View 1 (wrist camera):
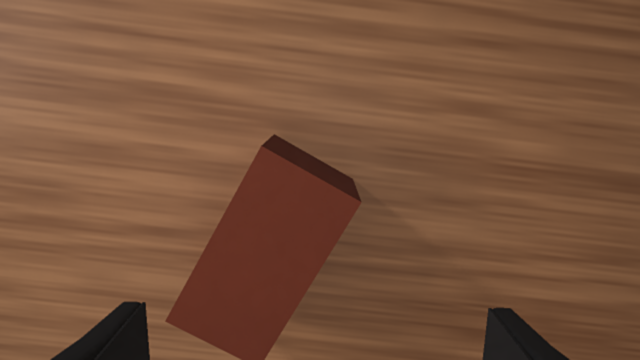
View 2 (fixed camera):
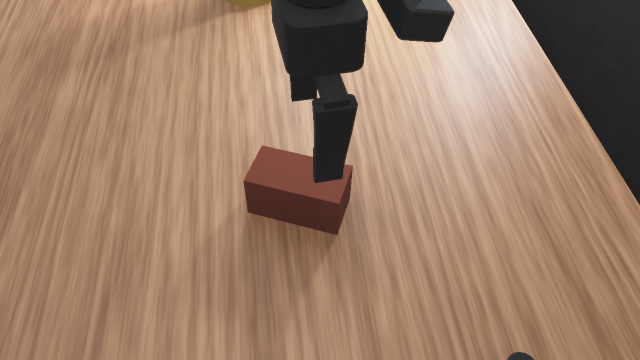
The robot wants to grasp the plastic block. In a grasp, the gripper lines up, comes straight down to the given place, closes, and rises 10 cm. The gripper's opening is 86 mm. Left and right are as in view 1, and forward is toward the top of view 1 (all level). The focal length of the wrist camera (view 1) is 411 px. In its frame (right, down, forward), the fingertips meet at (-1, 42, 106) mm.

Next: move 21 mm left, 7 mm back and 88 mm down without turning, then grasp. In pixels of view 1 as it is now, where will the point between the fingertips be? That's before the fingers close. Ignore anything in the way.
(273, 243)

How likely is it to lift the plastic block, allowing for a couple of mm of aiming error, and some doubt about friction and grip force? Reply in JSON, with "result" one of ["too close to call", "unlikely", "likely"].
{"result": "likely"}
